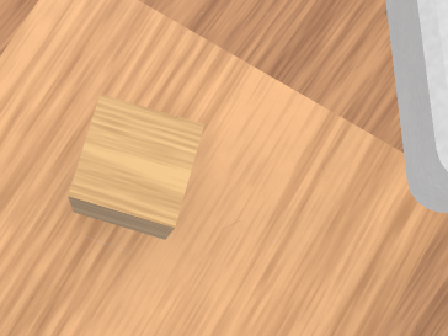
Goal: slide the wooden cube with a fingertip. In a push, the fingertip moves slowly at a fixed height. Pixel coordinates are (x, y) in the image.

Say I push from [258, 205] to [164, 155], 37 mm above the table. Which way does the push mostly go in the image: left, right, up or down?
left

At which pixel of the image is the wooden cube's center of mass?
[134, 171]

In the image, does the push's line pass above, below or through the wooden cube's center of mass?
Above it

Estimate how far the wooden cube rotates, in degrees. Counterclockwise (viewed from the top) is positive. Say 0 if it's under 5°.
23
